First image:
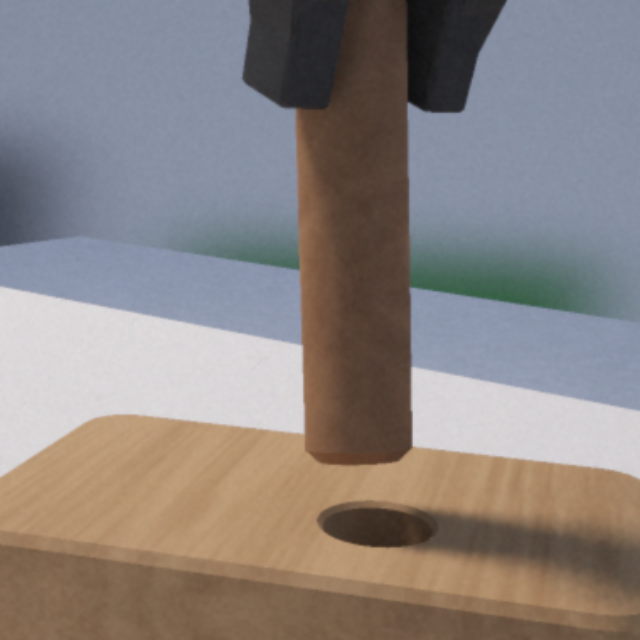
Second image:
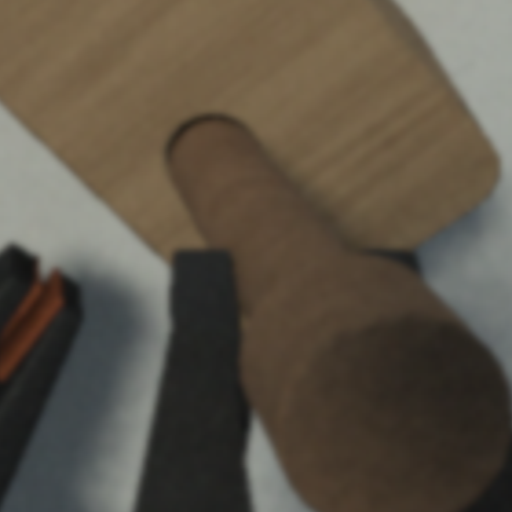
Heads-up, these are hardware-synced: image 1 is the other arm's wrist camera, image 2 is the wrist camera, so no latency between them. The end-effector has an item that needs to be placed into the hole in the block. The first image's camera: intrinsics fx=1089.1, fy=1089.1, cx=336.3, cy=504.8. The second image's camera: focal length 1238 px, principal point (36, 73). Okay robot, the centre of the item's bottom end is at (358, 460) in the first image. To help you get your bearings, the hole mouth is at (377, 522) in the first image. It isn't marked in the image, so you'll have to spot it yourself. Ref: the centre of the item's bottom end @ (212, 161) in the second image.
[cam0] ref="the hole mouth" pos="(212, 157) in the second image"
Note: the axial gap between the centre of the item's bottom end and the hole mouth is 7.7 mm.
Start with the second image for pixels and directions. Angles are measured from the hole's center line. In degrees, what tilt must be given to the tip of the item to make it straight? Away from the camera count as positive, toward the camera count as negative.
-12°
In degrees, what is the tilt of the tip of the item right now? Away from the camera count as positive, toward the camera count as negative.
+12°
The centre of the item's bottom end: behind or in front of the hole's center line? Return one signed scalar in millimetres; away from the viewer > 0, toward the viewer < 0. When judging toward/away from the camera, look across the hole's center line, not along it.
-3.8
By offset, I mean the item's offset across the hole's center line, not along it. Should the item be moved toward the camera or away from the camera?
away from the camera
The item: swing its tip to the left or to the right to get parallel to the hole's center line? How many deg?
Right, 7 deg
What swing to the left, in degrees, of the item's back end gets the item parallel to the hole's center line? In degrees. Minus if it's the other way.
7
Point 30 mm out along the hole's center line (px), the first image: (392, 297)
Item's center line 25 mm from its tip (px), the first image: (354, 268)
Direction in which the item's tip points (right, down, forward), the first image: [0.02, 0.99, 0.14]
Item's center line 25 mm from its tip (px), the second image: (248, 213)
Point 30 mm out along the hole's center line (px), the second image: (234, 263)
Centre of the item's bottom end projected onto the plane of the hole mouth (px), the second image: (207, 137)
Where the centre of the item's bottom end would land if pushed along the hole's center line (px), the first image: (355, 514)
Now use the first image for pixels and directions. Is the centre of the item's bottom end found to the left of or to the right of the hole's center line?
Left
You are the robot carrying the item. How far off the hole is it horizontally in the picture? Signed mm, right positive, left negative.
-3.0 mm
